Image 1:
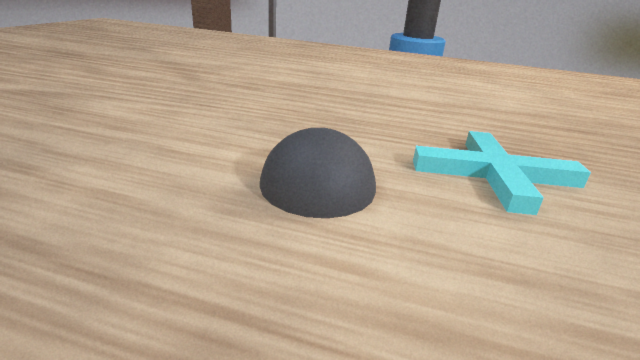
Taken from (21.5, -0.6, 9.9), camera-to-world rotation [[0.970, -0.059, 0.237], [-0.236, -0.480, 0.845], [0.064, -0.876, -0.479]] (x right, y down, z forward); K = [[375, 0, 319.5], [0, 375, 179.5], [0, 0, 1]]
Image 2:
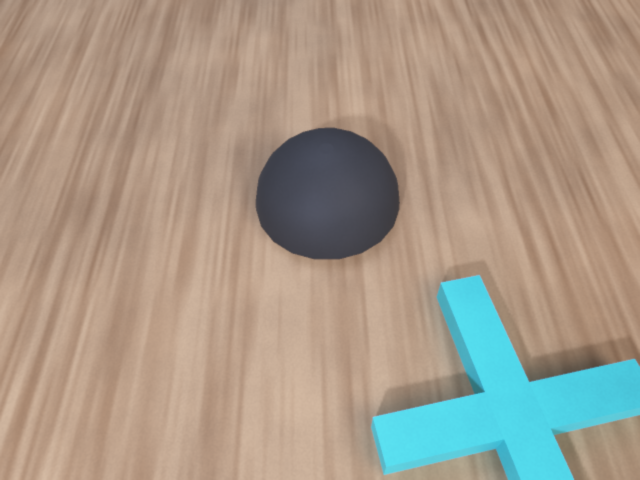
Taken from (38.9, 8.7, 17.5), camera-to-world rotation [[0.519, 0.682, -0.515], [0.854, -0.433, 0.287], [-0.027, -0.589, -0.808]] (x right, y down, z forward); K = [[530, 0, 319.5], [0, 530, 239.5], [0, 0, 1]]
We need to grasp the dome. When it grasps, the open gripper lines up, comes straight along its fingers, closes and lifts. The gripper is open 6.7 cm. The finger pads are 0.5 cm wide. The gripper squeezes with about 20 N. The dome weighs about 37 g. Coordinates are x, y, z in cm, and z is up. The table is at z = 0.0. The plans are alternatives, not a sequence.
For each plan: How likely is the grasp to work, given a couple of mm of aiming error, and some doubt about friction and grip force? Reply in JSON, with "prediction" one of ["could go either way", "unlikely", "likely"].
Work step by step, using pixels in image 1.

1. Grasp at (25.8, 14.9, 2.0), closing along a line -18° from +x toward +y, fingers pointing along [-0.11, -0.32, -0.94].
Open fingertips: (251, 156) and (390, 169)
Their height above the table: 2.0 cm
Way in: clear.
The fingers overlap it by 1.2 cm from their tips.
They meet a corner or a slope.
That's too steep for friction to hold.
Answer: {"prediction": "unlikely"}

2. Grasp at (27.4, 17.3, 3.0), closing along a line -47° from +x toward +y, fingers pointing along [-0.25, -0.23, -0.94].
Open fingertips: (290, 110) and (400, 141)
Their height above the table: 3.0 cm
Way in: clear.
Between the pads: nothing. They close 0.3 cm short of it.
Answer: {"prediction": "unlikely"}
